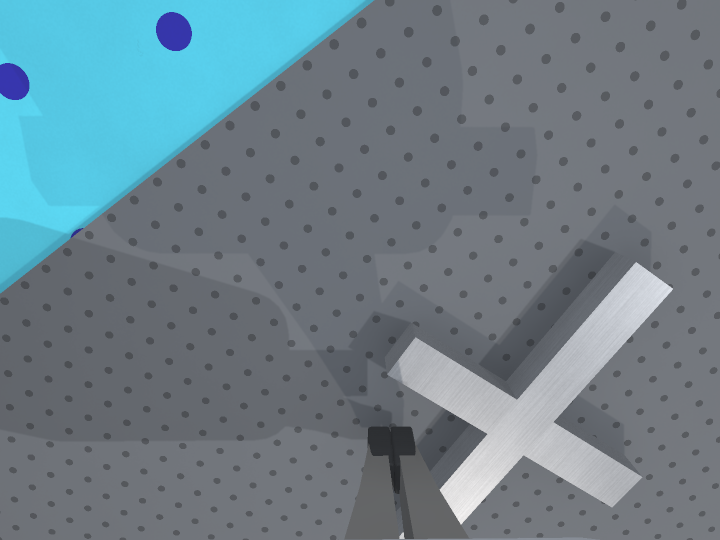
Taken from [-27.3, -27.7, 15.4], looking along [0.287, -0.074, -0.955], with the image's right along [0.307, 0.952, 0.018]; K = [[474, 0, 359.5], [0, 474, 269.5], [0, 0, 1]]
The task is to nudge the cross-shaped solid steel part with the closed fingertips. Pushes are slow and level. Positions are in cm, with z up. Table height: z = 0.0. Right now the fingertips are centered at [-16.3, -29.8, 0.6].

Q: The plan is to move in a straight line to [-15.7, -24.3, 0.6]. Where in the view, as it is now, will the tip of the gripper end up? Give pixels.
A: [538, 411]

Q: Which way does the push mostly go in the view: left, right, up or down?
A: right

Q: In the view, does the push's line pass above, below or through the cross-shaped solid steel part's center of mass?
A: Through it

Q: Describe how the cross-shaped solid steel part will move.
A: It slides along with almost no turn.

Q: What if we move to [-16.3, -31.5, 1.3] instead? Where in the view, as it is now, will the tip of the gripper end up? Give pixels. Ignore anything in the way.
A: [346, 465]

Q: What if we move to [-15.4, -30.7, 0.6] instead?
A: [374, 465]

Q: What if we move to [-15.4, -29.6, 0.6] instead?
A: [401, 457]
